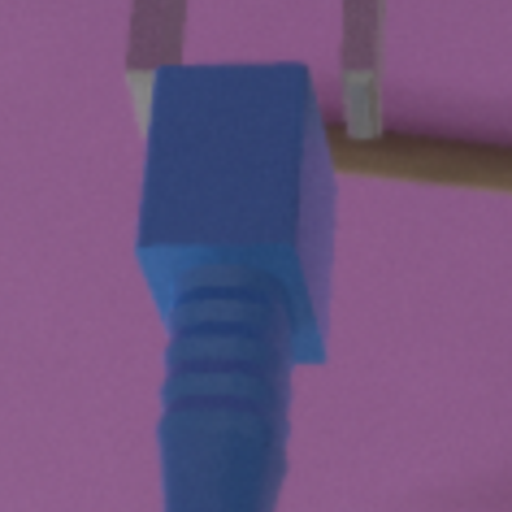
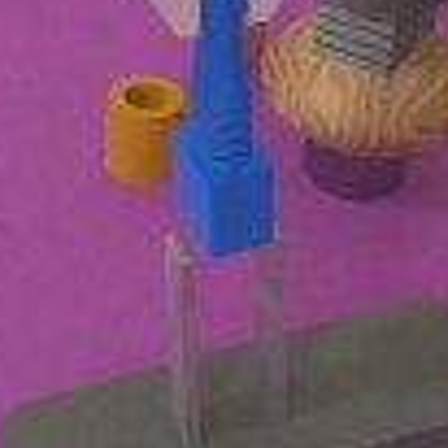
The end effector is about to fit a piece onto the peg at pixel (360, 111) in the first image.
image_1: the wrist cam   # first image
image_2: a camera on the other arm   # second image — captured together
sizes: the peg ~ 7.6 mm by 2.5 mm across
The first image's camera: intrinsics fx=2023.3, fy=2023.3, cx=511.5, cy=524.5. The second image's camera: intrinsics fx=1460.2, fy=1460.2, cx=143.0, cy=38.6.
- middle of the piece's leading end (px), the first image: (250, 130)
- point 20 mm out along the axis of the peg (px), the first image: (351, 339)
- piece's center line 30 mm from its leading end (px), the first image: (219, 492)
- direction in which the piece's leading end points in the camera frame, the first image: [0.01, -0.90, 0.43]
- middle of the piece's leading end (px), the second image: (222, 221)
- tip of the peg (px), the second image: (270, 222)
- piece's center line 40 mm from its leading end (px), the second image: (217, 15)
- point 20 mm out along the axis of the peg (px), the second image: (271, 124)
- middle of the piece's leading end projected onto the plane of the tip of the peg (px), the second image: (222, 231)
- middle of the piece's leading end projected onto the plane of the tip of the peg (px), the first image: (252, 106)

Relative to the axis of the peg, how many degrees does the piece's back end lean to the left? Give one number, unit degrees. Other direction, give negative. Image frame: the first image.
+0.6

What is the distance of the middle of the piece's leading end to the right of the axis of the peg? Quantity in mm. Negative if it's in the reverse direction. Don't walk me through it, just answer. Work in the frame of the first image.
-8.1

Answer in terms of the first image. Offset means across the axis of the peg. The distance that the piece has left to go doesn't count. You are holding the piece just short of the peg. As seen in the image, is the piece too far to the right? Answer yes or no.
No

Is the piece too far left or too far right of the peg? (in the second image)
left

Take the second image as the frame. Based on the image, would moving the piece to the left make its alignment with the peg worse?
Yes
